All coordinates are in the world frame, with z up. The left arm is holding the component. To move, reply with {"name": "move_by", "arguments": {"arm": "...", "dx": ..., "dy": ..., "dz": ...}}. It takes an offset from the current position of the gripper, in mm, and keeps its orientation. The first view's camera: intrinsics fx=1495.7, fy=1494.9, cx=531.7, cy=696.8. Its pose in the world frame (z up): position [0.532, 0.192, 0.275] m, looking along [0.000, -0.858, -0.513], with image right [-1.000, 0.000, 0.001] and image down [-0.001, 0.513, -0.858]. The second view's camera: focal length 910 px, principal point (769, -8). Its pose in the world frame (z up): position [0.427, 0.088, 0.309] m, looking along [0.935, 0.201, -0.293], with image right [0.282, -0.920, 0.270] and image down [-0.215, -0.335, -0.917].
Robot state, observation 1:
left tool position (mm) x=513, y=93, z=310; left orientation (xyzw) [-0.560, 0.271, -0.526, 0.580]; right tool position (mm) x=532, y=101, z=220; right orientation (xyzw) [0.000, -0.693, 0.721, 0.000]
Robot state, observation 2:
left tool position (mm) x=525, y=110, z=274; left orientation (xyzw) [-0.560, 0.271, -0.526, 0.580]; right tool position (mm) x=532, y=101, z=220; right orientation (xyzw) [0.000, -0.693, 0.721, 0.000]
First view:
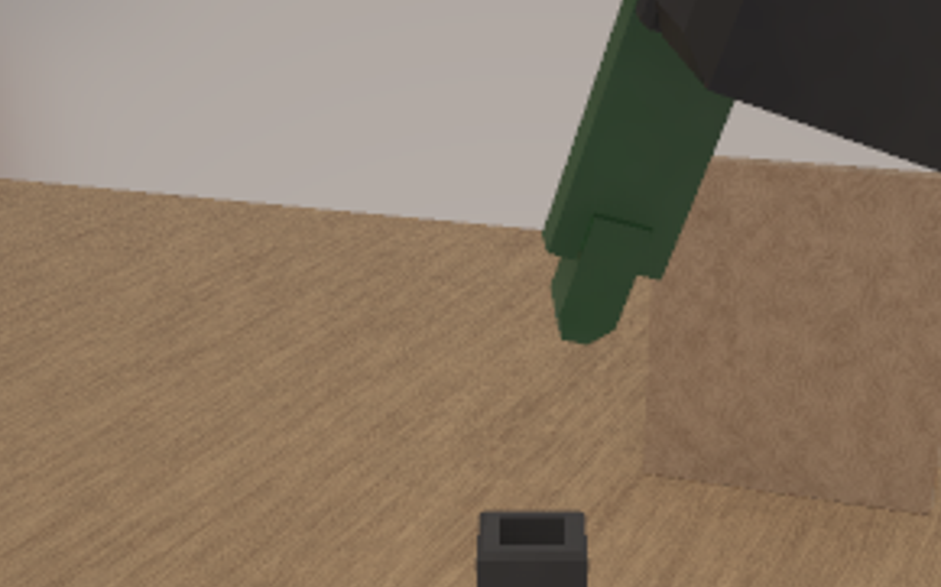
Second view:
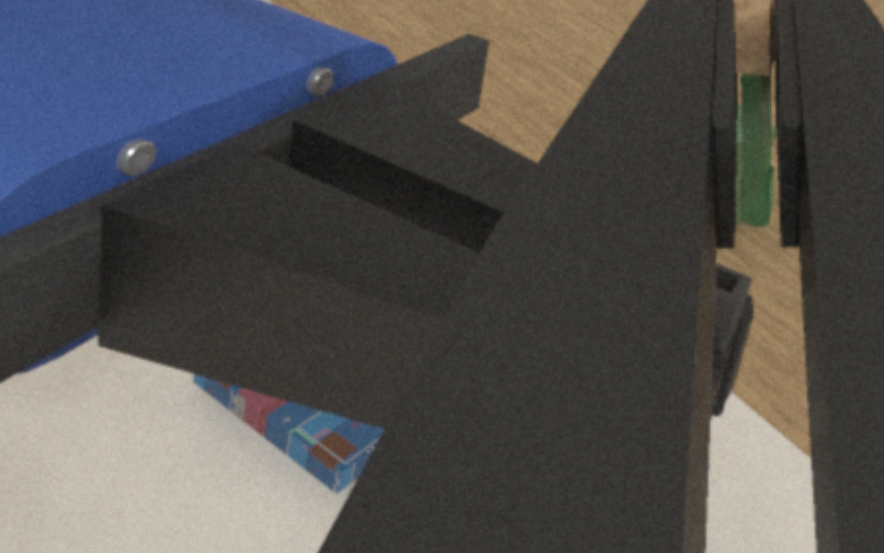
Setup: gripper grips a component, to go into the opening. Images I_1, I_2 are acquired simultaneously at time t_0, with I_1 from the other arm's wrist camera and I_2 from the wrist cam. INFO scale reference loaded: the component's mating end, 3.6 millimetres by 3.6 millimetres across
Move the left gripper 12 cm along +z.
{"name": "move_by", "arguments": {"arm": "left", "dx": 0, "dy": 0, "dz": 120}}
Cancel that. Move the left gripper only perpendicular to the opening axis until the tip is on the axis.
{"name": "move_by", "arguments": {"arm": "left", "dx": 2, "dy": 3, "dz": 0}}
